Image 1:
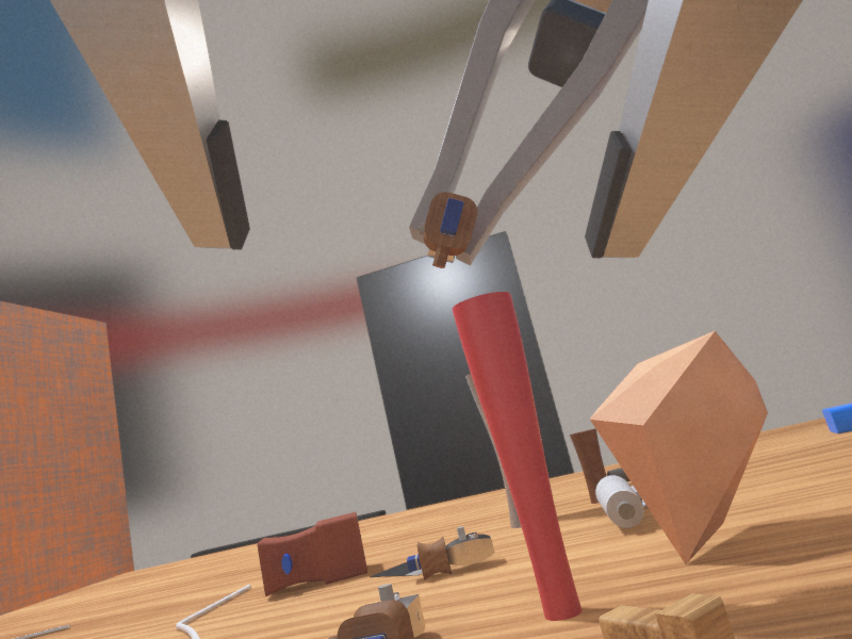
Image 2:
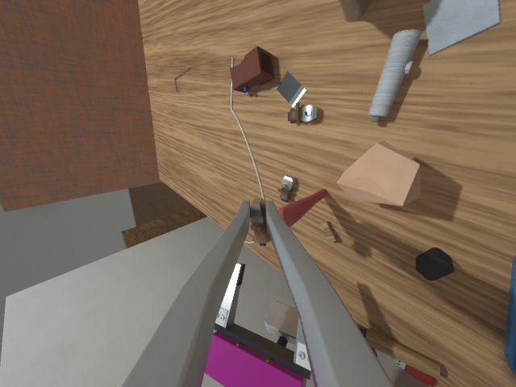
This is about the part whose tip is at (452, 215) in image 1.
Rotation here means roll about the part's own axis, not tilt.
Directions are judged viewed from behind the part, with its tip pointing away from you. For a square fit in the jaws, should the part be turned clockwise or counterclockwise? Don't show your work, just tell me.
Counterclockwise
